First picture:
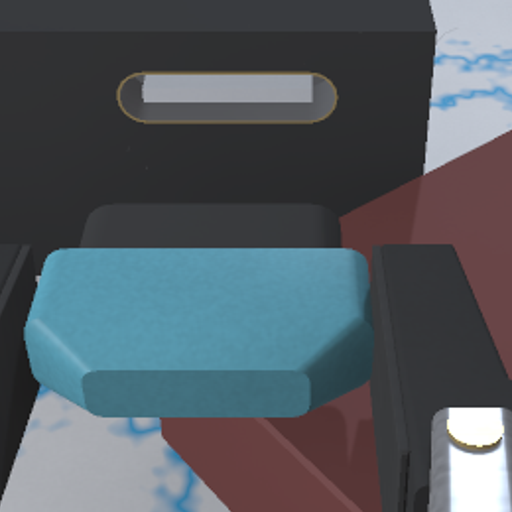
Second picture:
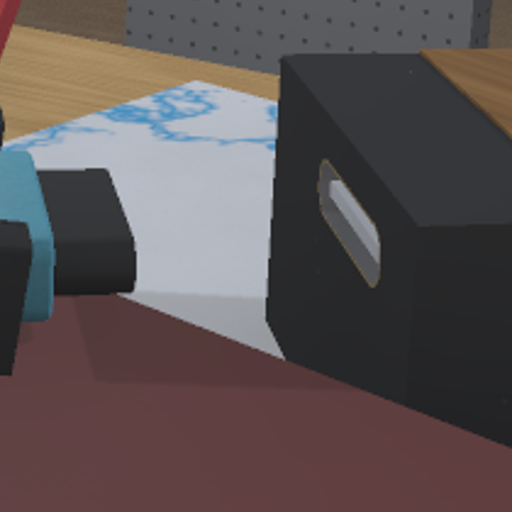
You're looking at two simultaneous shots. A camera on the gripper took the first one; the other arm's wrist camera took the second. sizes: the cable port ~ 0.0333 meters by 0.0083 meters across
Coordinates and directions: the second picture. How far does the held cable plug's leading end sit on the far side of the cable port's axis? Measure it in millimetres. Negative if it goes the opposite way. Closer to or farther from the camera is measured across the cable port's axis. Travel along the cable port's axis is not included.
0.1
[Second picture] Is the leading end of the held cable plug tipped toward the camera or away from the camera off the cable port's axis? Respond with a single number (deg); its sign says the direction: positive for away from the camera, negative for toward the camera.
0
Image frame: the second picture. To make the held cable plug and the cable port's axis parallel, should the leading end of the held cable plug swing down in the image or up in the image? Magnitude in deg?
0°
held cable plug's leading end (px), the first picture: (213, 227)
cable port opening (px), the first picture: (227, 98)
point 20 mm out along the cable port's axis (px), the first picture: (219, 171)
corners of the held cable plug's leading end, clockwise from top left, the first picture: (84, 203), (339, 202), (338, 251), (92, 251)
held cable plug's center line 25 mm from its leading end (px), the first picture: (199, 366)
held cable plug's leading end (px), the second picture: (119, 227)
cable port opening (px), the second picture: (347, 220)
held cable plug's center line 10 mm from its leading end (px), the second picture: (46, 230)
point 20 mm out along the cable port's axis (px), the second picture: (210, 224)
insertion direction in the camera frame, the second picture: [0.97, 0.01, 0.25]
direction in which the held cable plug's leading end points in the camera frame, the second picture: [0.97, 0.01, 0.25]
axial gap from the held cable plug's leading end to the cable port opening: 32.7 mm
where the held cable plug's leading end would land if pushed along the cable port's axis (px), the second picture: (347, 220)
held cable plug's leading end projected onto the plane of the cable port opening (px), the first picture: (227, 98)
